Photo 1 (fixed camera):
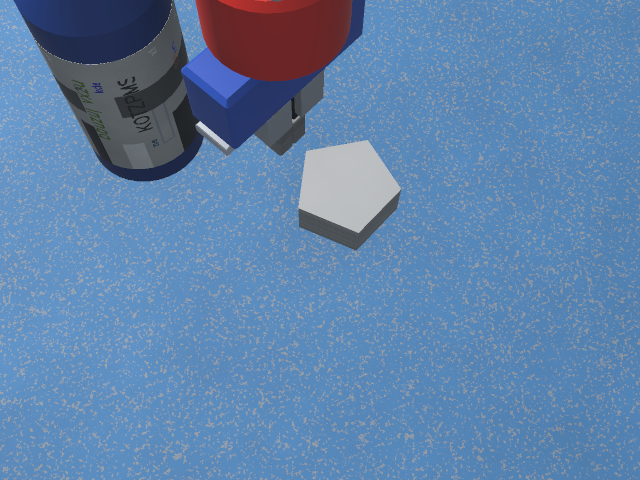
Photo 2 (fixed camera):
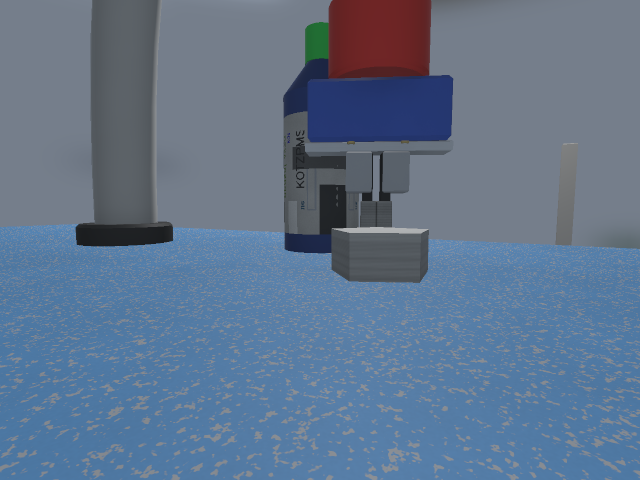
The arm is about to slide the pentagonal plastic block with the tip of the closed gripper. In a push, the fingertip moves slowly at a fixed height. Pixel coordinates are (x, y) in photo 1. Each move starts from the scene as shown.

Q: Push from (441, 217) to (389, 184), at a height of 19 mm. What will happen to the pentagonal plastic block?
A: It slides, and turns counterclockwise by about 10° (seen from above).

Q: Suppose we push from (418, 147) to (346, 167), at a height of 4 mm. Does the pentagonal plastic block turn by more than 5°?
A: Yes.

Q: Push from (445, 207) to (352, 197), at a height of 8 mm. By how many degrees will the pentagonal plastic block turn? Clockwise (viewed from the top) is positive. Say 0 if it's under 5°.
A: 0
